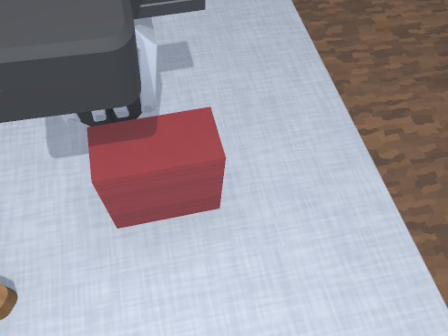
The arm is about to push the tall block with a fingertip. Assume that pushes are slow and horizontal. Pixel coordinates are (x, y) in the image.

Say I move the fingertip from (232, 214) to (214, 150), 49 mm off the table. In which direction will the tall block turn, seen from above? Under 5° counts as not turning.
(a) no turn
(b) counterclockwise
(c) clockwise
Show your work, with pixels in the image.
In the image, it goes mostly up.
The center of mass is at (160, 172). Projected to the push's height, it's at (157, 154).
The push's line passes right of the center of mass.
Pushing up, right of the center of mass, turns it counterclockwise.
Answer: b
